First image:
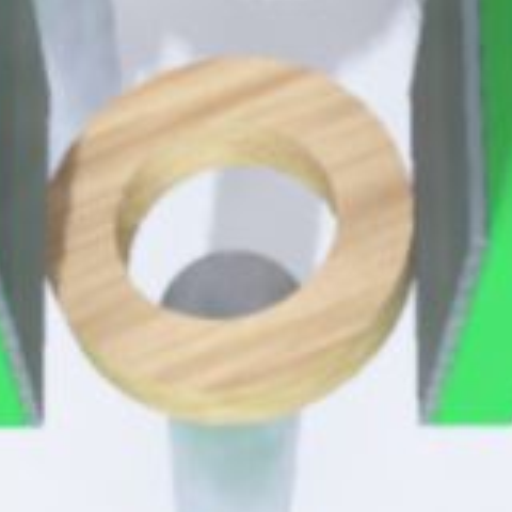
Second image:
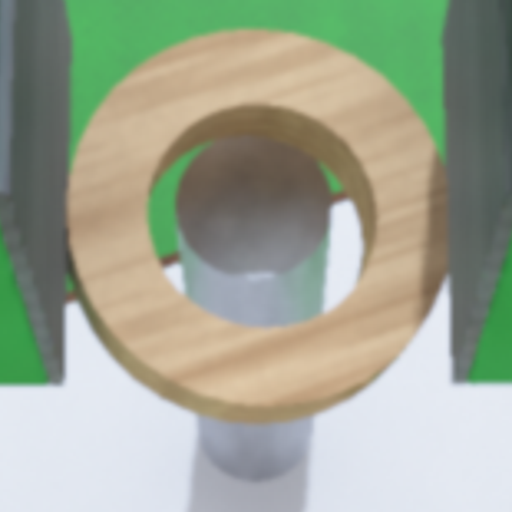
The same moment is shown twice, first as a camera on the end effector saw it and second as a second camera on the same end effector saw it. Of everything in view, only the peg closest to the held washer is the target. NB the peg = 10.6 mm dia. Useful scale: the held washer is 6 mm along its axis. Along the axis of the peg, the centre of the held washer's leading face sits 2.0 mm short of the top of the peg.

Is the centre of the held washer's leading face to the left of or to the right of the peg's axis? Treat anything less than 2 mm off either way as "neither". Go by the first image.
neither
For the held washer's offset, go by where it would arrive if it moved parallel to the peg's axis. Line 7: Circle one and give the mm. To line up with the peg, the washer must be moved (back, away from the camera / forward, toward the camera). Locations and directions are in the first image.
Forward, toward the camera, 4 mm
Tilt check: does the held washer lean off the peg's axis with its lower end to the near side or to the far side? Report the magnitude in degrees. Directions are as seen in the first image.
5° to the near side
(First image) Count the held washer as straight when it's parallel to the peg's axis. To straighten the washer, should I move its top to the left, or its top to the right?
Top to the right
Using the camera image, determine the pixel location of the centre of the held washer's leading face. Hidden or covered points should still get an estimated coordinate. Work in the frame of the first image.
(235, 260)
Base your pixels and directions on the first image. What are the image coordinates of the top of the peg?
(233, 321)
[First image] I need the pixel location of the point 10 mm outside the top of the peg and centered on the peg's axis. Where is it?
(233, 261)
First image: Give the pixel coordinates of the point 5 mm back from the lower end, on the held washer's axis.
(225, 223)
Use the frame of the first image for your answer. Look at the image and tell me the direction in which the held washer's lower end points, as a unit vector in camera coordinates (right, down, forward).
[0.13, 0.31, 0.94]
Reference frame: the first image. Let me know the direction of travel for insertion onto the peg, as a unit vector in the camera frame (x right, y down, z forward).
[0.00, 0.23, 0.97]
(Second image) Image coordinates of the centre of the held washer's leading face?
(251, 242)
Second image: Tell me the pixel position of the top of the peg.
(253, 204)
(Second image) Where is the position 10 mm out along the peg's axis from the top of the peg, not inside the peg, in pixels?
(253, 137)
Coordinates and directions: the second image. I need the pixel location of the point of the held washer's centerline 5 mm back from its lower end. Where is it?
(261, 217)
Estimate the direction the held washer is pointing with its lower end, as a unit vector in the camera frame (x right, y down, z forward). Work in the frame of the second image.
[-0.13, 0.15, 0.98]
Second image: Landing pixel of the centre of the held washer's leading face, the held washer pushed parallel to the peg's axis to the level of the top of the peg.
(251, 254)
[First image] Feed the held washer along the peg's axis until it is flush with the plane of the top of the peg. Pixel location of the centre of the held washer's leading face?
(235, 272)
